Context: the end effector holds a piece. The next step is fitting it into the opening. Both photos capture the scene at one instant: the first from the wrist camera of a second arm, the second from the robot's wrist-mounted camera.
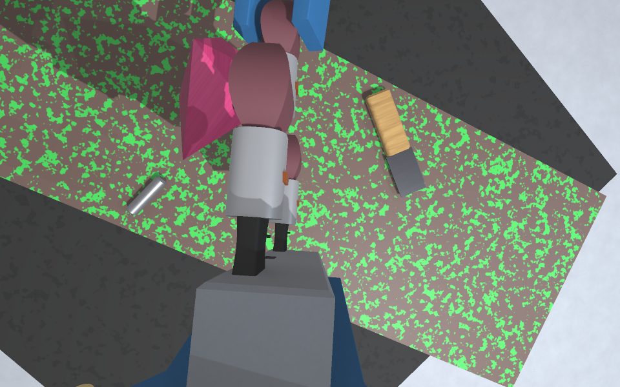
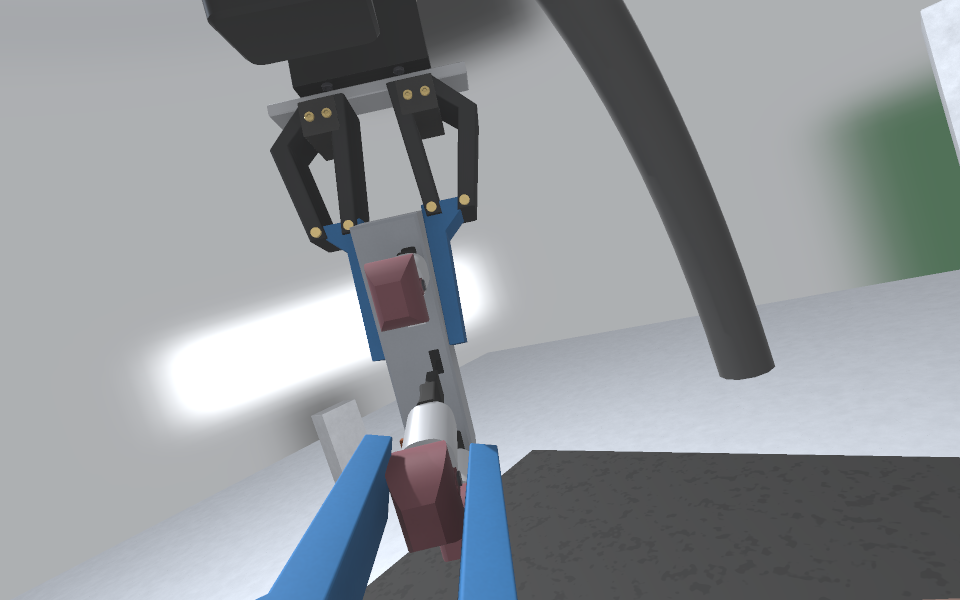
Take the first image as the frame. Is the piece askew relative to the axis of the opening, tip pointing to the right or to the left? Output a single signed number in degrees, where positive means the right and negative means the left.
1.1
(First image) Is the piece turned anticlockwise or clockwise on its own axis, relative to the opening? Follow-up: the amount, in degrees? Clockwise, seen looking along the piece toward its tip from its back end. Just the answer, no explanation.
anticlockwise, 1.0 degrees
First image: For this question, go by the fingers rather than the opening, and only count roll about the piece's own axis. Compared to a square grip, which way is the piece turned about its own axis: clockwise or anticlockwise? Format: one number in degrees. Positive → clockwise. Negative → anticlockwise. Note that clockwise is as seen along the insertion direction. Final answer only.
-17.9
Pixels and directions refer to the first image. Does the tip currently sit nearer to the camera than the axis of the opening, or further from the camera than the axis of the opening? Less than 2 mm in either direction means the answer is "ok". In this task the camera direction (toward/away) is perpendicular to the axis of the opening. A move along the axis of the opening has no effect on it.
ok
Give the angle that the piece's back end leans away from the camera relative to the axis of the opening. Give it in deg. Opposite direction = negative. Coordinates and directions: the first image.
0.7
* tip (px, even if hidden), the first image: (272, 191)
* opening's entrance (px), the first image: (269, 257)
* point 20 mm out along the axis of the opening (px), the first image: (273, 207)
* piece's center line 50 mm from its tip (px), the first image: (279, 75)
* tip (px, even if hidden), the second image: (435, 383)
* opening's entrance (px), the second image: (436, 362)
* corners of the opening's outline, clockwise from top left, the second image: (428, 350), (438, 348), (444, 372), (434, 375)
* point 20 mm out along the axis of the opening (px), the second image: (433, 379)
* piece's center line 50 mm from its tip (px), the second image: (429, 453)
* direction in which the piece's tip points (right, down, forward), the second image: [-0.06, -0.23, 0.97]
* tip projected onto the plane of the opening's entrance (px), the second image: (438, 360)
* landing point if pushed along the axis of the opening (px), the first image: (266, 257)
